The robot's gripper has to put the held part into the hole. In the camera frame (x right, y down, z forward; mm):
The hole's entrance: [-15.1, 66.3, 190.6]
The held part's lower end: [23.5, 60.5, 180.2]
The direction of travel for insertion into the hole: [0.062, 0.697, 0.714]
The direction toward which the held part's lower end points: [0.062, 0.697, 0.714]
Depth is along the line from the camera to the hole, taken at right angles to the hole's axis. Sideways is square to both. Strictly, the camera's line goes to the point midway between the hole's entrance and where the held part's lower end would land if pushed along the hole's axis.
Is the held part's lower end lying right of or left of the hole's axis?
Right
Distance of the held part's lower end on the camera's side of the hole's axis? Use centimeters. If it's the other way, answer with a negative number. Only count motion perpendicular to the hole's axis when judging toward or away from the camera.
0.6
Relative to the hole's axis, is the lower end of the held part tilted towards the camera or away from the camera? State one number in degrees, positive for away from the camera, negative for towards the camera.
0.0
